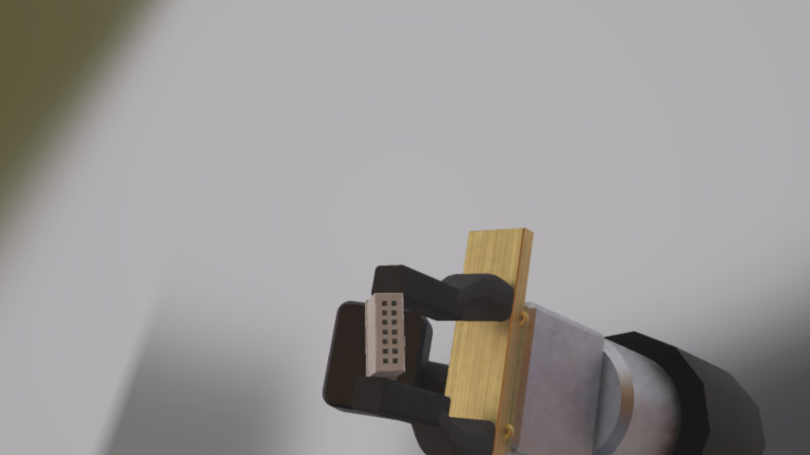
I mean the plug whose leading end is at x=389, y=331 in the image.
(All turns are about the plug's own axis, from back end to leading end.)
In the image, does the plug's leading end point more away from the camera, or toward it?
Toward
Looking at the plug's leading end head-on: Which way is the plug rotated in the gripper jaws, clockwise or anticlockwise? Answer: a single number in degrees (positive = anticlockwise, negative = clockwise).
10.8
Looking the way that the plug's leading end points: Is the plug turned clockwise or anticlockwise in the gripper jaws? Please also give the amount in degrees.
10.8 degrees clockwise
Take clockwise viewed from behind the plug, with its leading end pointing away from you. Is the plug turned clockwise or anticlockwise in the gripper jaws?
Clockwise
